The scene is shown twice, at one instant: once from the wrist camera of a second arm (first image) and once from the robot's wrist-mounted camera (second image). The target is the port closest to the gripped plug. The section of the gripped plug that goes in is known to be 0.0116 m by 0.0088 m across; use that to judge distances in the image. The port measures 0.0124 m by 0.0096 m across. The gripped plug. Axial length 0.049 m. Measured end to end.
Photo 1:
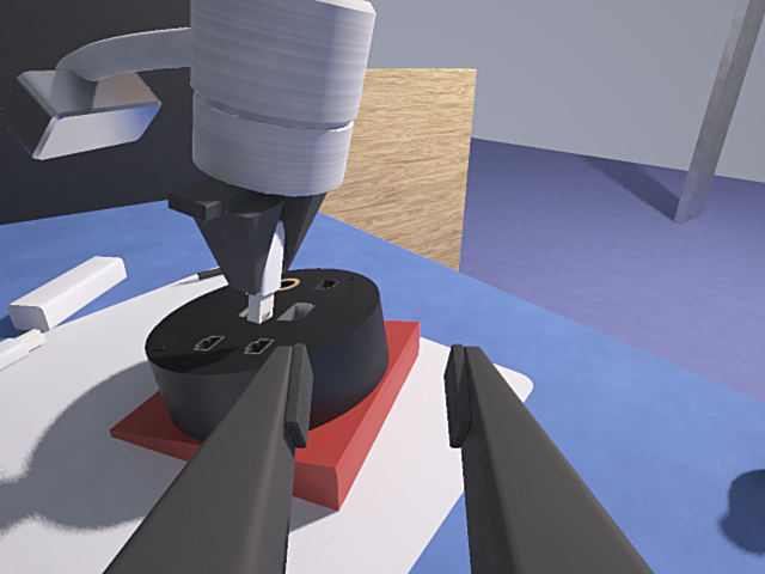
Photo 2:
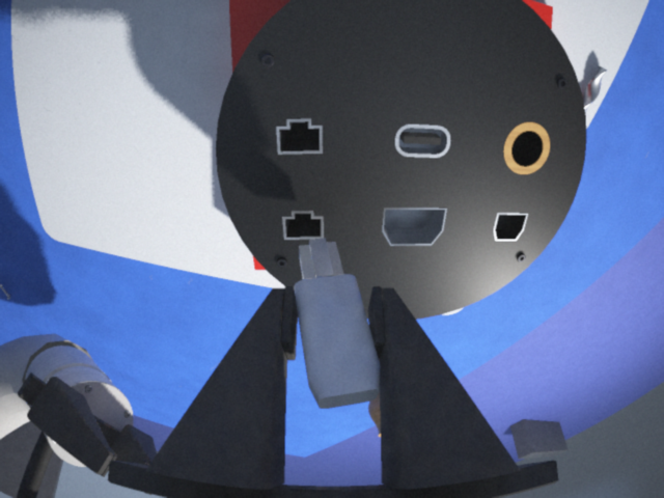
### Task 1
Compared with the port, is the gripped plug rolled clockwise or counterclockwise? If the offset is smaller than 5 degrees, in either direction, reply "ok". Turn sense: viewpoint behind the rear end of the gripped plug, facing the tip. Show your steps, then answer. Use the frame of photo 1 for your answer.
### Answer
Across its tip, its midline runs from (252, 316) to (267, 320)
Matched to the port, that would run from (252, 316) to (267, 320)
So it's rolled about 0°
So: ok
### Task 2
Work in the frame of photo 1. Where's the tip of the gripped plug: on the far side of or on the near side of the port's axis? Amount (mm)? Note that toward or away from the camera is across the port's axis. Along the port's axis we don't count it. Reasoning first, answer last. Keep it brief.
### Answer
Photo 1: tip at (260, 318), port at (259, 346)
Photo 2: tip at (317, 250), port at (303, 228)
Let g be the gap along the axis, d the offset away from photo 1's camera, and s the offset to the right in photo 1
s ≈ 3.7 mm
In photo 1 it looks 13.3 mm out along the axis: 0.9 g + 0.44 d = 13.3
In photo 2 it looks 6.5 mm out along the axis: 0.5 g - 0.64 d + 0.59 s = 6.5
Solving: g = 13.1 mm, d = 3.5 mm
So: far side, 3.5 mm
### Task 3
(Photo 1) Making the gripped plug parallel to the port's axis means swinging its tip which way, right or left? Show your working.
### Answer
Tip at (260, 318)
20 mm back along its center line: (262, 280)
If it were straight, that would be at (250, 281)
The difference has a component of 12.4 px right
At about 2.13 px/mm, that's 12.4 / 2.13 = 5.8 mm
Its rear end leans asin(5.8 / 20) = 17° that way, so its tip points left
So: right
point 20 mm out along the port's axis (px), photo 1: (249, 310)
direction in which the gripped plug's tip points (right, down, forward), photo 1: [-0.15, 0.94, 0.32]
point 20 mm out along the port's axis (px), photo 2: (300, 261)
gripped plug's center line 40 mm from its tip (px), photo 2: (341, 366)
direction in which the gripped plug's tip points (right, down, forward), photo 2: [-0.18, -0.72, 0.67]
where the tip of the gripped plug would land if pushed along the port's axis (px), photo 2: (317, 229)
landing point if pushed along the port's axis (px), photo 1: (266, 341)
